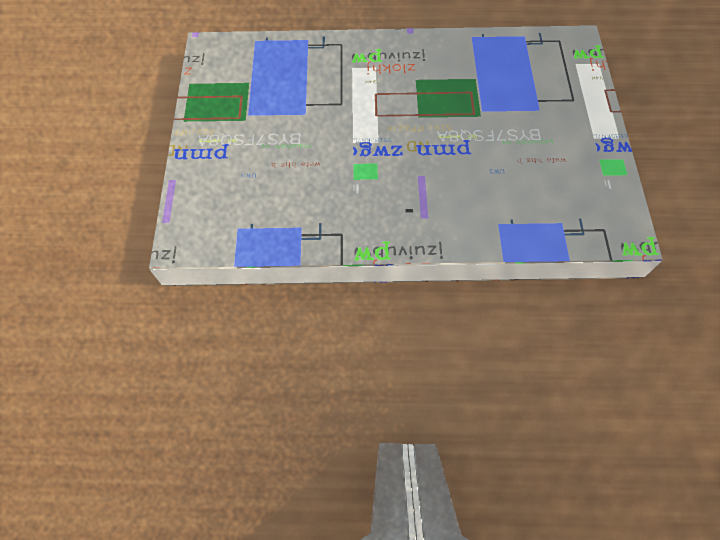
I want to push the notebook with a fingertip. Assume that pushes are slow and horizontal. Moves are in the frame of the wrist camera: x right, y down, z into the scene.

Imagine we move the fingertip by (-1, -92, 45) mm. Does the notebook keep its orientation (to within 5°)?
Yes.
